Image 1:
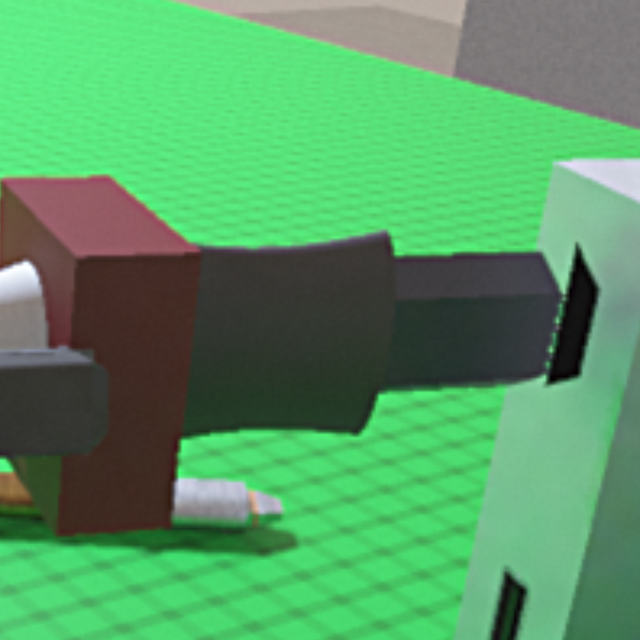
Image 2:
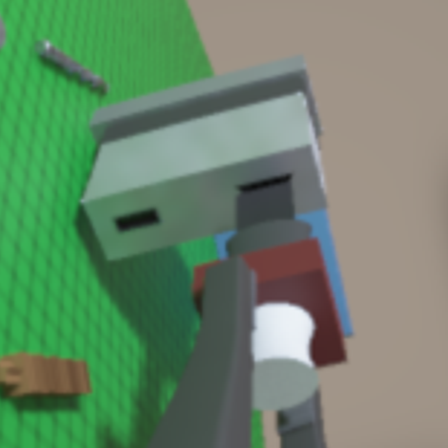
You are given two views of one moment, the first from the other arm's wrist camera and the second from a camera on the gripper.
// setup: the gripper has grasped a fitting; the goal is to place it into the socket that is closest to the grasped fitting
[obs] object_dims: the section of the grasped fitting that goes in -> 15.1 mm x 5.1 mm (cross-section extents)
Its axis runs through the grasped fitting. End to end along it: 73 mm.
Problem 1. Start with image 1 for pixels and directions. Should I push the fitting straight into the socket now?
Yes. It's lined up and straight, so slide it straight in.
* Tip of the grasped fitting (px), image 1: (542, 327)
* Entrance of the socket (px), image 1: (574, 325)
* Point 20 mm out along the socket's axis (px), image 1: (404, 333)
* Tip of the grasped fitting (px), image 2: (266, 195)
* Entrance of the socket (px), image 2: (266, 188)
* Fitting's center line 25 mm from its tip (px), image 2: (268, 248)
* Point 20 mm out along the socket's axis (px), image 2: (267, 227)
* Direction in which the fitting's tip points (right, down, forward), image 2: [-0.04, -0.58, 0.81]
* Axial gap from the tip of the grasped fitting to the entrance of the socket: 3.9 mm
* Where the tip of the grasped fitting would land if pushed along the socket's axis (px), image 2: (266, 188)
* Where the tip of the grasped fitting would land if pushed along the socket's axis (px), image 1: (574, 325)
